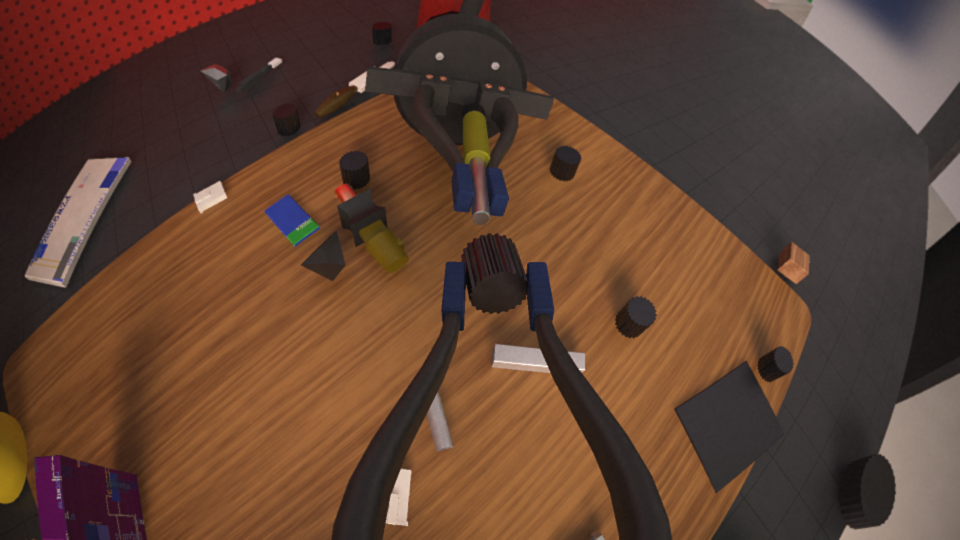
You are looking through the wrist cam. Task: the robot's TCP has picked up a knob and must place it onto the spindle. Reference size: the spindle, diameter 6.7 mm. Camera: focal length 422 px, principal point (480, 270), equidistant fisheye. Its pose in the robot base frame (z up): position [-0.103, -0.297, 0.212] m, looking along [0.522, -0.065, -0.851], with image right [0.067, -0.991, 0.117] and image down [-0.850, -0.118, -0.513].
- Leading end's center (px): (489, 255)
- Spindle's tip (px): (481, 218)
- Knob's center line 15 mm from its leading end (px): (497, 286)
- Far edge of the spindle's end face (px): (481, 225)
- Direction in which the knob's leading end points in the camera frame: [-0.17, -0.69, 0.71]
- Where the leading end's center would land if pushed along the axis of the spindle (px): (486, 224)
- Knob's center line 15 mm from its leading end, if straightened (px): (491, 287)
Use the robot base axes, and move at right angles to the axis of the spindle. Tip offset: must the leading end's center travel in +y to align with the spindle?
Yes
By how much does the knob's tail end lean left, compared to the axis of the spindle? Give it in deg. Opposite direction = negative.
-7
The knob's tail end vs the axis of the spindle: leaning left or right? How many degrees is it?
Right, 7°
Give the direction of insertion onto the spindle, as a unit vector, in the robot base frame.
[0.97, 0.08, -0.25]
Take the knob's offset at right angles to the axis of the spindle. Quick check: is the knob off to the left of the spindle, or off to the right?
It's off to the right.
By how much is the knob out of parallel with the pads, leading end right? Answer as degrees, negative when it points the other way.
-10
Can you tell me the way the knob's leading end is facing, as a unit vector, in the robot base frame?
[0.94, 0.20, -0.27]
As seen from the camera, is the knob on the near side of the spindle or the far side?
far
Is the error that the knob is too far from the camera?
Yes
